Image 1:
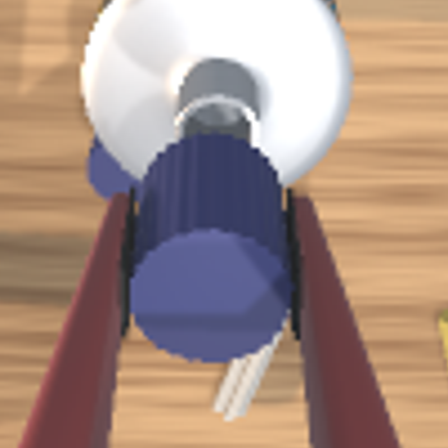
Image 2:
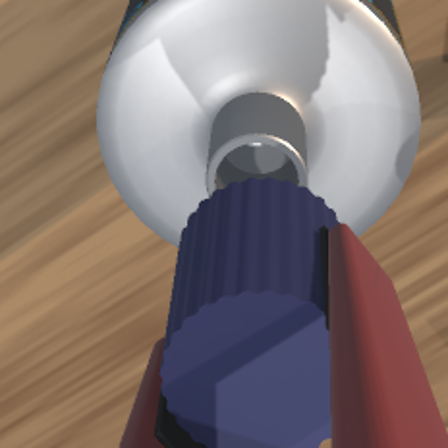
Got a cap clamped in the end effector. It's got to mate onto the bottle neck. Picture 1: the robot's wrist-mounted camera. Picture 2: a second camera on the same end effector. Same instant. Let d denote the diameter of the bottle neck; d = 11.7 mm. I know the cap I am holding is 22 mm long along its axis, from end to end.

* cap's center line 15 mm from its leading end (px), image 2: (261, 334)
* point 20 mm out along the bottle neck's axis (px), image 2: (253, 267)
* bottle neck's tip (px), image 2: (256, 181)
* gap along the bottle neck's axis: 18 mm
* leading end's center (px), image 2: (263, 254)
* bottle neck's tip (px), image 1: (218, 134)
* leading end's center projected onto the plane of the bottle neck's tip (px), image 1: (211, 131)

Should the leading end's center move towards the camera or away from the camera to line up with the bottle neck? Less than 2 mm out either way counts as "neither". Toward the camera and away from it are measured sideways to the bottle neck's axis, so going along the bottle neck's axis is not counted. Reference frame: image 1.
neither
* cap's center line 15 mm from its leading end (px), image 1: (210, 262)

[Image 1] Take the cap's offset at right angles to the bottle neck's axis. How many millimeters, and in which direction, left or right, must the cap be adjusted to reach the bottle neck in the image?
1 mm, right

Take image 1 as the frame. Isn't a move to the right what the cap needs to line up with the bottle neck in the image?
Yes
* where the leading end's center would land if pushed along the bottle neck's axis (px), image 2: (265, 180)
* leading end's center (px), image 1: (211, 195)
